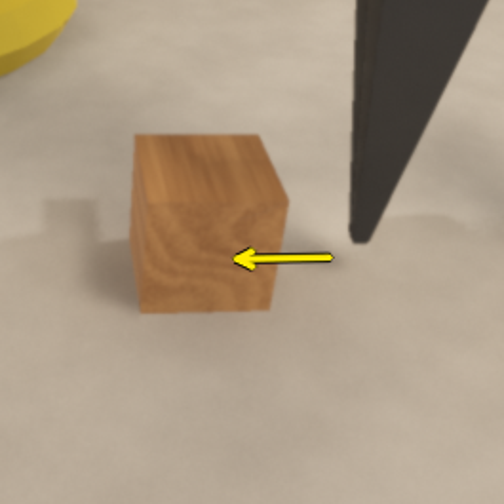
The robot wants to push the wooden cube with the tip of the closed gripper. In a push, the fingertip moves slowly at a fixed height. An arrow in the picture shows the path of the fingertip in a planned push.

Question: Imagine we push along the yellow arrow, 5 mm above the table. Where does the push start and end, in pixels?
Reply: From (329, 257) to (237, 259)

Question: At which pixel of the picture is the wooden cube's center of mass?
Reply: (201, 221)

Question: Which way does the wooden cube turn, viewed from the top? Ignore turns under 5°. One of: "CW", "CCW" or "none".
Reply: none
